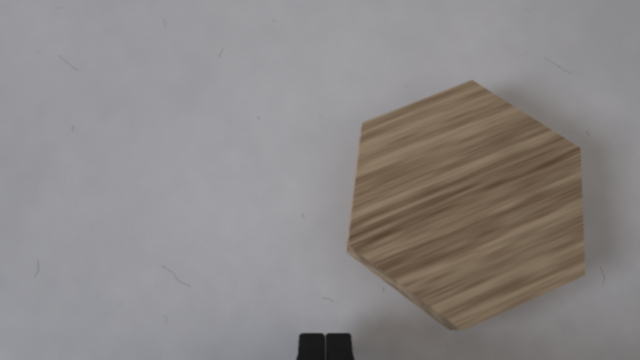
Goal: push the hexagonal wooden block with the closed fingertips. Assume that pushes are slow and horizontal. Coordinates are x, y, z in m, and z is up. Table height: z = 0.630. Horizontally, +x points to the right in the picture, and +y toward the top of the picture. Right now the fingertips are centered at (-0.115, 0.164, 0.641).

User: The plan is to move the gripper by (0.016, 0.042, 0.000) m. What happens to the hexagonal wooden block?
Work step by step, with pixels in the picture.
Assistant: The push goes from (325, 351) to (372, 222).
In the picture, it goes mostly up.
The center of mass is at (460, 201).
The push's line passes left of the center of mass.
Pushing up, left of the center of mass, turns it clockwise.
Answer: It slides, and turns clockwise by about 15° (seen from above).

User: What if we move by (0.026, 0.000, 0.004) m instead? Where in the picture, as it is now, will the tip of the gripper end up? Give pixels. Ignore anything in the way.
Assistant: (409, 351)

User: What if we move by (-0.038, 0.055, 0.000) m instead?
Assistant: (218, 186)

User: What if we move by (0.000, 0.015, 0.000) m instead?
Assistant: (325, 303)

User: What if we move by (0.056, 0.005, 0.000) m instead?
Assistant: (500, 334)
